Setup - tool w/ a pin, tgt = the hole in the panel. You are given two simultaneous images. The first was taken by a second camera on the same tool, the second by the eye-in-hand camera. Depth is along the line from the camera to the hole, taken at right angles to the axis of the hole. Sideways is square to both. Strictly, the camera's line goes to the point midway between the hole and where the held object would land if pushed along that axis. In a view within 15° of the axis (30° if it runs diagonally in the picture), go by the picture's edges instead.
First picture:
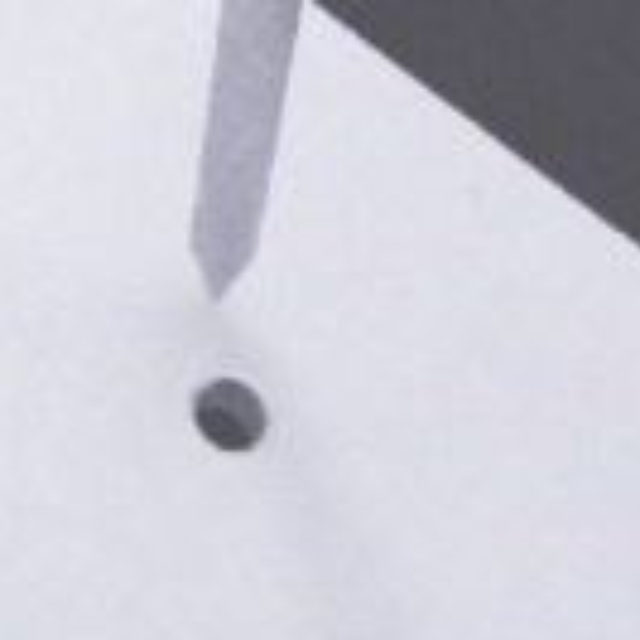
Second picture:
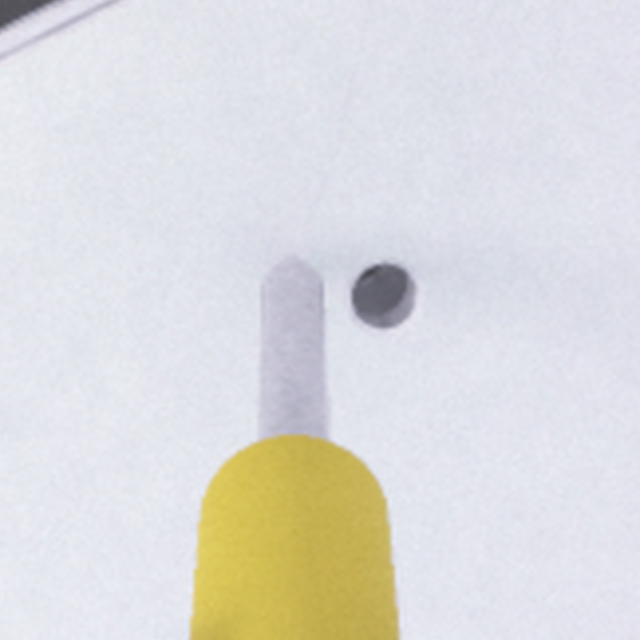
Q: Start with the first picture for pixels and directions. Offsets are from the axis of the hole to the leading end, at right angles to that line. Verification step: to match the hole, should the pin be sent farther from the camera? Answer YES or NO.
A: NO

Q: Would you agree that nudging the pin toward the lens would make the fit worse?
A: No

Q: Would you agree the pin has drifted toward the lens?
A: No

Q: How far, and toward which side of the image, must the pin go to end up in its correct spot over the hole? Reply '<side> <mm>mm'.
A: right 4.5mm

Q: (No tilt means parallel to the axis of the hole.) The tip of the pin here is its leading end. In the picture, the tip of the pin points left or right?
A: right
